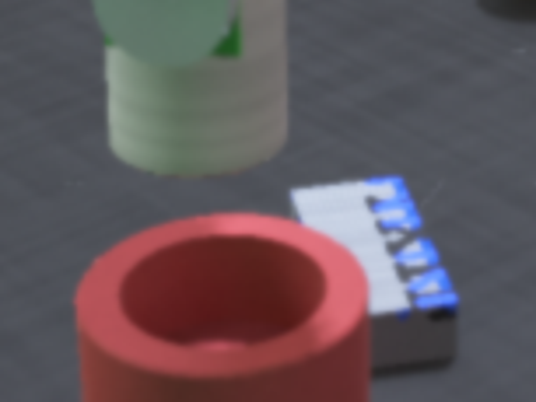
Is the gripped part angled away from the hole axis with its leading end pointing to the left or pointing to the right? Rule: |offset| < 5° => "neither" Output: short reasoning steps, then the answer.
Leading end at (198, 140)
10 mm back along its center line: (197, 59)
If it were straight, that would be at (195, 61)
The difference has a component of 1.4 px to the right
At about 8.96 px/mm, that's 1.4 / 8.96 = 0.2 mm
Its rear end leans asin(0.2 / 10) = 1° that way, so its leading end points to the left
Answer: neither

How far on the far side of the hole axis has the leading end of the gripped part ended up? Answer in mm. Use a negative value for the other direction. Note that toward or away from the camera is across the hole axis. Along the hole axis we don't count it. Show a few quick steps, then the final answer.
Leading end at (198, 140), hole at (223, 288)
Gap along the axis ≈ 16.9 mm
Pushed straight in, it lands at (204, 267)
Its miss has a component of 22.6 px further from the camera
Scale that way ≈ 4.69 px/mm
Offset = 22.6 / 4.69 = 4.8 mm
Answer: 4.8

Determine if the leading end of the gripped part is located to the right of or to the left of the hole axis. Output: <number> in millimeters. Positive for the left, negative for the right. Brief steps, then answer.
Leading end at (198, 140), hole at (223, 288)
Gap along the axis ≈ 16.9 mm
Pushed straight in, it lands at (204, 267)
Its miss has a component of 18.4 px to the left
Scale that way ≈ 8.67 px/mm
Offset = 18.4 / 8.67 = 2.1 mm
Answer: 2.1
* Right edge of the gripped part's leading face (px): (282, 136)
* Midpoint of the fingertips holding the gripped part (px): (201, 16)
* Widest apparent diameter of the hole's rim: 209 px
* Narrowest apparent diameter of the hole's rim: 114 px
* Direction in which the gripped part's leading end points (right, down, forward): [-0.01, 0.95, 0.32]
